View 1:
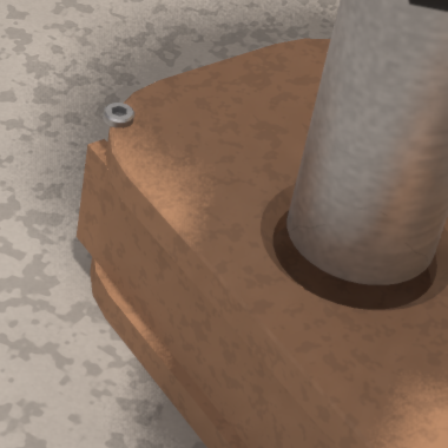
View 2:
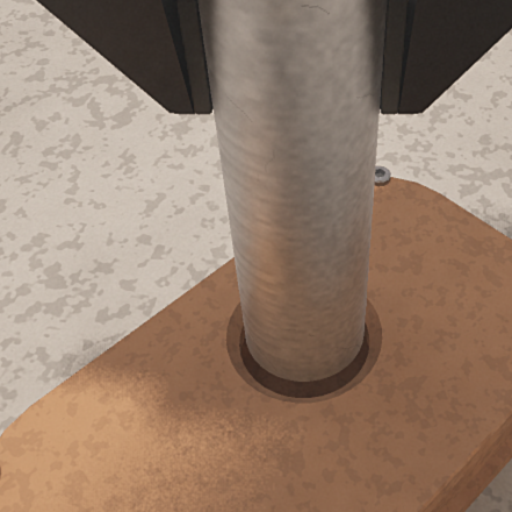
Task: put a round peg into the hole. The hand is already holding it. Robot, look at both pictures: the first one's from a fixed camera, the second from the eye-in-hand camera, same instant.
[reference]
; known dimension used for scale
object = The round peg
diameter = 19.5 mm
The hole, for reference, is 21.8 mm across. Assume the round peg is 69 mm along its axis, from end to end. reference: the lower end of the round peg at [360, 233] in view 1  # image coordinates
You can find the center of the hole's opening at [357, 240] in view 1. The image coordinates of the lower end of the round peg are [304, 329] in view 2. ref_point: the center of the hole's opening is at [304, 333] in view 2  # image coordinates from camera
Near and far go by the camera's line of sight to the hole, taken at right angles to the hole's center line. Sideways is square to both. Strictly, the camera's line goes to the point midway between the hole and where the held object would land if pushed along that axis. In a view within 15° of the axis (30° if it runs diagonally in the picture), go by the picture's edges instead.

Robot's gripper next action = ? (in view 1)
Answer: It's lined up and straight, so slide it straight in.
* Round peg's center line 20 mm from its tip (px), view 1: [393, 119]
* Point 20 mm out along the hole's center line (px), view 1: [389, 128]
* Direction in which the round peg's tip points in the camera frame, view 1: [0.00, 0.77, 0.64]
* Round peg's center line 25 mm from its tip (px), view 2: [301, 227]
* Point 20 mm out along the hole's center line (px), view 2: [301, 256]
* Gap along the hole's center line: 1.4 mm
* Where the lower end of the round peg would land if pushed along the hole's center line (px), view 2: [304, 334]
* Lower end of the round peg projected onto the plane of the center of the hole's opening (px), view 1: [358, 240]
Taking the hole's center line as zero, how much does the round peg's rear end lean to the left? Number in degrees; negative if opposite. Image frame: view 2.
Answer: 0
